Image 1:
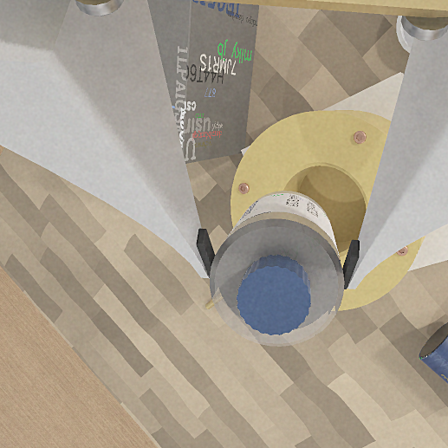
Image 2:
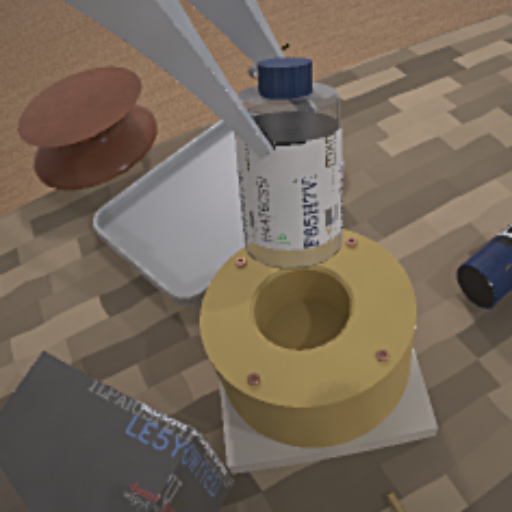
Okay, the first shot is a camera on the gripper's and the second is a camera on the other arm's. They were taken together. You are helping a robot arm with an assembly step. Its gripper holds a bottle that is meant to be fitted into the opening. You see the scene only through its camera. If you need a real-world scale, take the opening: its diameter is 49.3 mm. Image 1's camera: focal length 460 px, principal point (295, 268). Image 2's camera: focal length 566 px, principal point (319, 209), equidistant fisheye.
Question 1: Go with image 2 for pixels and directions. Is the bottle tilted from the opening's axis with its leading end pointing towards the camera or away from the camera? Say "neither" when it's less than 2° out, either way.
towards

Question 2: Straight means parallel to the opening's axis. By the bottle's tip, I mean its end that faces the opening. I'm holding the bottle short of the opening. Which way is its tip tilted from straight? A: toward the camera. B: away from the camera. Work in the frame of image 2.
A

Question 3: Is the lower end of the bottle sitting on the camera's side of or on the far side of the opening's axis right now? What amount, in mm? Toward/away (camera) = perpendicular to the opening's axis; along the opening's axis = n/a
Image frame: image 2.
1 mm to the camera's side

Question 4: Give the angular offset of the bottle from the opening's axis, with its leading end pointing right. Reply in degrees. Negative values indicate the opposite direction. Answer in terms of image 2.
-5.9

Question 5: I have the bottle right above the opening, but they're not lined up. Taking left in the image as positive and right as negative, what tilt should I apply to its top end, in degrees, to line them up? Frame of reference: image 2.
5.9°
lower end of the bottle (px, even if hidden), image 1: (285, 237)
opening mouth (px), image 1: (320, 212)
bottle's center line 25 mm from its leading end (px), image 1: (282, 251)
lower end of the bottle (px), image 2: (293, 246)
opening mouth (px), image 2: (301, 305)
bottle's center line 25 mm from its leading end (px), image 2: (290, 193)
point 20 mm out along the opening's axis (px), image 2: (297, 281)
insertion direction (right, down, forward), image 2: [0.08, 0.70, 0.71]
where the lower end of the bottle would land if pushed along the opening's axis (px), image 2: (304, 307)
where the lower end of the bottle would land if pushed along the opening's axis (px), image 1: (319, 215)
